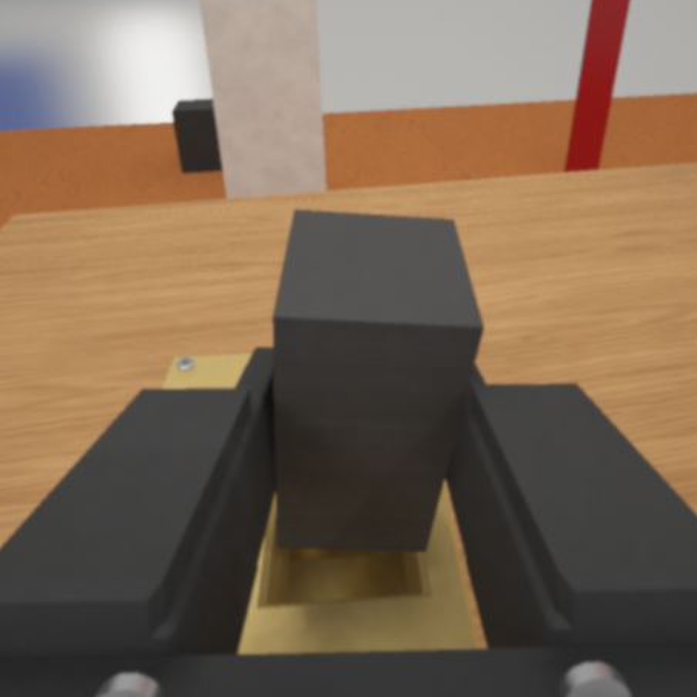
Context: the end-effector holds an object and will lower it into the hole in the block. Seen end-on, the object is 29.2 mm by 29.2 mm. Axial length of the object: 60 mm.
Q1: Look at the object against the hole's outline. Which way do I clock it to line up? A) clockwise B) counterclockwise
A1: B

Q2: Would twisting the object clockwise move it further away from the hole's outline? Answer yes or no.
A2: Yes

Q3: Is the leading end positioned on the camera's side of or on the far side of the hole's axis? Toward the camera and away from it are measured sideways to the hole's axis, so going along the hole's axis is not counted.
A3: Far side

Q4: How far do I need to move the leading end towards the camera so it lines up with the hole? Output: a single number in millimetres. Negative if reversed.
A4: 3.2

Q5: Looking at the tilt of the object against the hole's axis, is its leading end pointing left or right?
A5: Left

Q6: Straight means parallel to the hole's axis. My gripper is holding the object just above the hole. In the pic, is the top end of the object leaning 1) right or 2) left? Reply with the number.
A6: 1

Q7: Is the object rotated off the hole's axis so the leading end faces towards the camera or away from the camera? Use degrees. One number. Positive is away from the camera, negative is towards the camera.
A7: 6.4

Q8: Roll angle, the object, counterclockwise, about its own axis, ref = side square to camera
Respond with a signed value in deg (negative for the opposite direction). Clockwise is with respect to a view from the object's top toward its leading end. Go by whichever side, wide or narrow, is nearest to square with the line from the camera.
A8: 5.0
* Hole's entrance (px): x=343, y=523
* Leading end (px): x=352, y=483
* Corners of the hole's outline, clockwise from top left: x=279, y=470, x=404, y=462, x=423, y=589, x=265, y=600
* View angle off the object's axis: 33.4°
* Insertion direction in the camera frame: [0.01, 0.89, 0.46]
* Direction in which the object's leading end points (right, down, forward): [-0.08, 0.83, 0.55]
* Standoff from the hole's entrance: 8.5 mm
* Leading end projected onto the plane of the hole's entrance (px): x=353, y=509
